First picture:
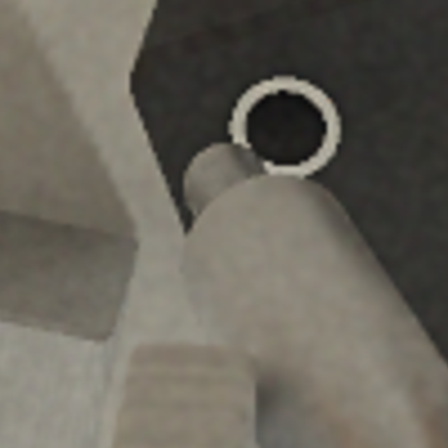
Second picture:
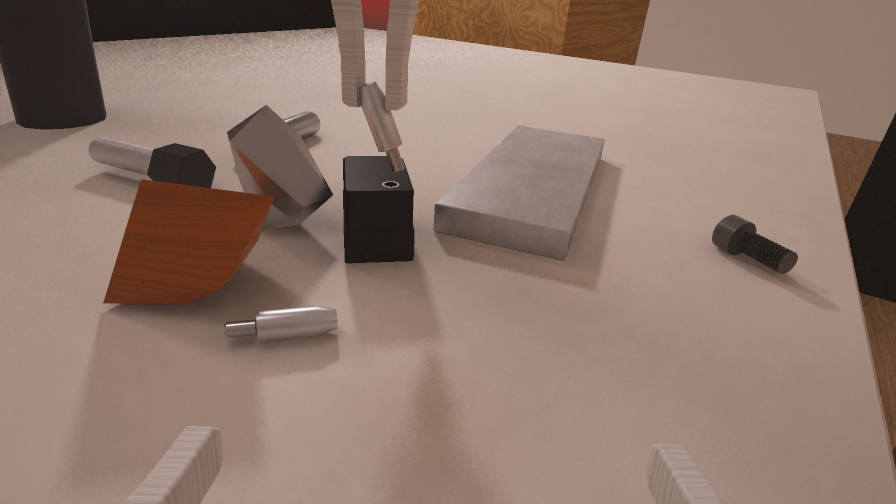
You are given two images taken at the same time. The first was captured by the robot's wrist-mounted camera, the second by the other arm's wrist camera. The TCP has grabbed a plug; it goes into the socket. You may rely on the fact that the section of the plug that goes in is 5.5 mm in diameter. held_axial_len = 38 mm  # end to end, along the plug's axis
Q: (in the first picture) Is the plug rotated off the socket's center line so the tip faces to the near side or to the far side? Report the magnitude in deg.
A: Far side, 5°
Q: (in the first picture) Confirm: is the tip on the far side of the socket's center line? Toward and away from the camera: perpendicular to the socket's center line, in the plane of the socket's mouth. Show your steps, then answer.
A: The first picture: tip at [220, 175], socket at [285, 128]
The second picture: tip at [399, 170], socket at [390, 184]
Let g be the gap along the axis, d the offset away from the first picture's camera, and s the offset to the right in the first picture
s ≈ -3.7 mm
In the first picture it looks 3.7 mm out along the axis: 0.46 g + 0.89 d + 0.02 s = 3.7
In the second picture it looks 6.0 mm out along the axis: 0.93 g + 0.33 d + 0.15 s = 6.0
Solving: g = 6.8 mm, d = 0.7 mm
=> Yes
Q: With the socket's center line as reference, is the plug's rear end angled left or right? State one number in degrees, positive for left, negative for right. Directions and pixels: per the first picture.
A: -21
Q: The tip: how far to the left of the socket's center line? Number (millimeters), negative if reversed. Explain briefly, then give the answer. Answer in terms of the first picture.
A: Tip at [220, 175], socket at [285, 128]
Gap along the axis ≈ 6.7 mm
Pushed straight in, it lands at [231, 128]
Its miss has a component of 52.5 px left
Scale that way ≈ 14.34 px/mm
Offset = 52.5 / 14.34 = 3.7 mm
=> +3.7
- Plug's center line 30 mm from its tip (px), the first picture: [365, 430]
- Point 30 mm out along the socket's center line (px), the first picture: [239, 381]
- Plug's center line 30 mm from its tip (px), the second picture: [374, 103]
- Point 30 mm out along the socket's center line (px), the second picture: [391, 116]
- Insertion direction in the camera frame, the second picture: [-0.06, 0.88, 0.48]
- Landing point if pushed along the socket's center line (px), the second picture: [399, 185]
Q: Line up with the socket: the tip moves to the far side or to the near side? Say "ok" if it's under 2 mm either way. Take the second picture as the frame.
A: ok
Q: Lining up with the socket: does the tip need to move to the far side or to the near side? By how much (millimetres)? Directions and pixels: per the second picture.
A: Far side, 0.8 mm
